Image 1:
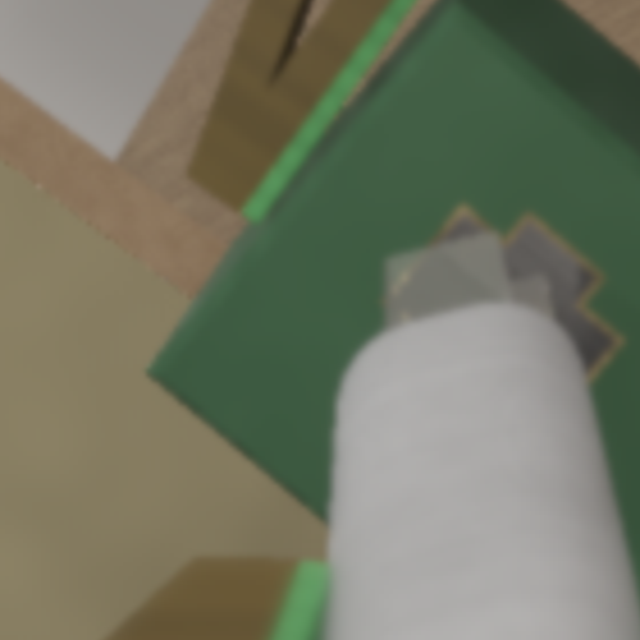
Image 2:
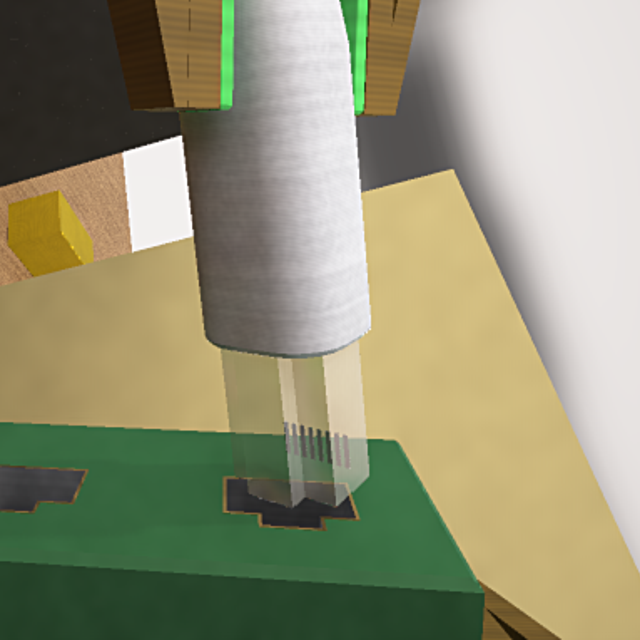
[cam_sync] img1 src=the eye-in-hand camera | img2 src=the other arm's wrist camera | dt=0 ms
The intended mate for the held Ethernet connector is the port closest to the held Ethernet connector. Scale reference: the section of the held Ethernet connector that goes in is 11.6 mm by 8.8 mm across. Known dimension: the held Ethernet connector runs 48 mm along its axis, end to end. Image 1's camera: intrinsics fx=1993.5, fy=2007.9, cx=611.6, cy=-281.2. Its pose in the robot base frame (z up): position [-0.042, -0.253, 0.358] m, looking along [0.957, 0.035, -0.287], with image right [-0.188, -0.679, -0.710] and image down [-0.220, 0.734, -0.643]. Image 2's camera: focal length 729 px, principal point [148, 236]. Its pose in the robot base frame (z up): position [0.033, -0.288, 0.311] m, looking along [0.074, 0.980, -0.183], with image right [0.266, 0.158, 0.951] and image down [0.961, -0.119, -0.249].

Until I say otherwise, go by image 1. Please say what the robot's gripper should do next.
Tilt the held Ethernet connector's rear end 7 degrees to the left, pivoting on its leading end. Twist it 37 degrees anticlockwise, as seen from its rear end. Shift the held Ethernet connector 2.1 mm to the right and 0.9 mm nearer to the camera. Then guide it straight in.
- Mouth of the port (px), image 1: [502, 320]
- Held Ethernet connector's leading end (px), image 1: [463, 335]
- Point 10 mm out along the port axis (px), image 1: [490, 382]
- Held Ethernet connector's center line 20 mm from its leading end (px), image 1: [478, 490]
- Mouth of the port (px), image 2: [287, 497]
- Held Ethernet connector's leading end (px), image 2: [301, 478]
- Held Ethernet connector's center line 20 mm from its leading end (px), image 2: [282, 285]
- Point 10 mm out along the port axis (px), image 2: [290, 399]
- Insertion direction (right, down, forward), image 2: [0.00, 0.99, 0.12]
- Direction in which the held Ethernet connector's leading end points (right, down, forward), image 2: [0.12, 0.98, 0.15]
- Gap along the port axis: 1.2 mm
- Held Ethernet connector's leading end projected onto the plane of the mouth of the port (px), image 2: [300, 490]
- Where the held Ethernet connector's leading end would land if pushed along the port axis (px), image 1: [465, 327]
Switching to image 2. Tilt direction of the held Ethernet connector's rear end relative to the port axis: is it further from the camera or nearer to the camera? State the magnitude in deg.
3 degrees nearer
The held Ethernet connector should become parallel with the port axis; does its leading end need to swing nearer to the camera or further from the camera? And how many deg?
3 degrees nearer
